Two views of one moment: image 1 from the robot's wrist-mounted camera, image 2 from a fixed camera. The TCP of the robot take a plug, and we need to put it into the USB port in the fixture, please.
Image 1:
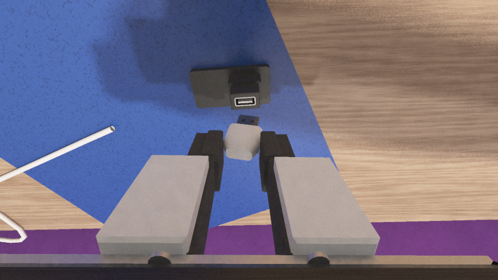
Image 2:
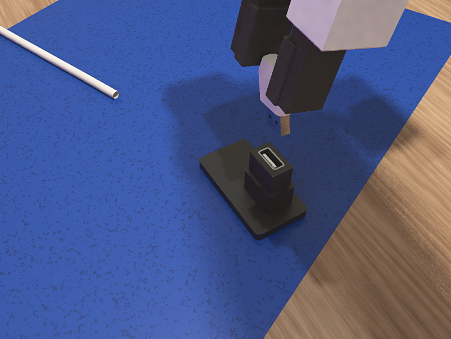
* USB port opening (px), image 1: (245, 101)
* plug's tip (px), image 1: (249, 118)
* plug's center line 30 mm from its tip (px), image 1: (239, 151)
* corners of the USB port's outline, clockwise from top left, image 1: (235, 98), (254, 97), (254, 104), (236, 105)
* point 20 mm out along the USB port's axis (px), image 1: (245, 118)
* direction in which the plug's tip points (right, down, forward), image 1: [0.17, -0.63, 0.76]
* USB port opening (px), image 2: (271, 158)
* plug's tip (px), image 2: (278, 128)
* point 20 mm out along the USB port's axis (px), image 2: (274, 127)
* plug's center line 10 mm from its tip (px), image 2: (277, 109)
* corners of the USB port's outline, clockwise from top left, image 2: (259, 152), (268, 148), (283, 164), (274, 169)
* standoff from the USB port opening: 21.1 mm
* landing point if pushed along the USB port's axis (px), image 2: (274, 161)
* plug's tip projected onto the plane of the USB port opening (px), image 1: (248, 100)
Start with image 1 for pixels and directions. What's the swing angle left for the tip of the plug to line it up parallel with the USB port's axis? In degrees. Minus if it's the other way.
+10
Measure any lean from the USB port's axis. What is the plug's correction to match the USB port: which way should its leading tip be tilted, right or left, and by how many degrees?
Left, 10 degrees
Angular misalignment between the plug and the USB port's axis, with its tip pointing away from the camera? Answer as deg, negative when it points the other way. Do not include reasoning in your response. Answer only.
-1
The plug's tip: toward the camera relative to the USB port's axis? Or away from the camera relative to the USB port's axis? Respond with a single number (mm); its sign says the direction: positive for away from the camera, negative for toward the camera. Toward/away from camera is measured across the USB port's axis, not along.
-0.5
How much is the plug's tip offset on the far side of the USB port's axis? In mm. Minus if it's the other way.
-0.5
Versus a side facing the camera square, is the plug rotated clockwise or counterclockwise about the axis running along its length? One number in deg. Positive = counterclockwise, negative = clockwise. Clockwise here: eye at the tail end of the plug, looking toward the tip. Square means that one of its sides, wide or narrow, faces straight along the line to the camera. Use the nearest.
+12
